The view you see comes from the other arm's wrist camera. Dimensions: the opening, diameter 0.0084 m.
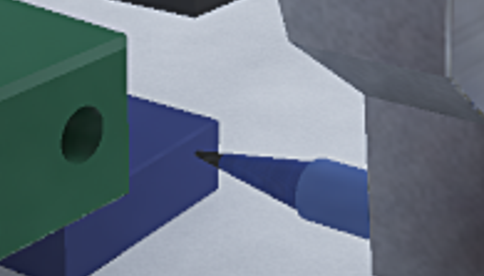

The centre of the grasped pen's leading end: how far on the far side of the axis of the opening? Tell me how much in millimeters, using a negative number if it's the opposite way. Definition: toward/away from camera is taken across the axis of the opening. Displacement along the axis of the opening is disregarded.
-2.1

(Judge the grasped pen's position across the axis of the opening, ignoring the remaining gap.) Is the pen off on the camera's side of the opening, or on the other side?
the camera's side

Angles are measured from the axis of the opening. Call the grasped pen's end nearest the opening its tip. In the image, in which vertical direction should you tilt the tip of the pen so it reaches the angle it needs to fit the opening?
Up

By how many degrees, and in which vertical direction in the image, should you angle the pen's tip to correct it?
2.8° up

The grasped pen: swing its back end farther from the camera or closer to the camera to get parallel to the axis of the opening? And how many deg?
1.7° farther

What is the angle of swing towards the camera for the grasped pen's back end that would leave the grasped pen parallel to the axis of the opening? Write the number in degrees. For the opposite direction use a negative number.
-1.7

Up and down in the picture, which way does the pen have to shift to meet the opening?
Down

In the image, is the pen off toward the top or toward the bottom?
Top

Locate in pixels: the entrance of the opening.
(82, 135)

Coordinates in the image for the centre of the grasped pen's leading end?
(196, 153)

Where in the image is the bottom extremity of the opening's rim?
(71, 164)

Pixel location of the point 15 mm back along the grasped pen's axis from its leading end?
(294, 182)

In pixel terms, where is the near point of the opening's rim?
(64, 128)

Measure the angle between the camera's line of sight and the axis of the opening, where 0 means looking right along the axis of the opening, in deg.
51.1

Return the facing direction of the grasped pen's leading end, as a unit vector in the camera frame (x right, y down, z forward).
[-0.69, -0.24, 0.68]

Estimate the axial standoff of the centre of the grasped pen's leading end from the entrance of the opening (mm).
20.0

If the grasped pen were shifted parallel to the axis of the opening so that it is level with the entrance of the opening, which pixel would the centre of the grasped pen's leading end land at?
(81, 111)

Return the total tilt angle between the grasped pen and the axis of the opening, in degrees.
3.3
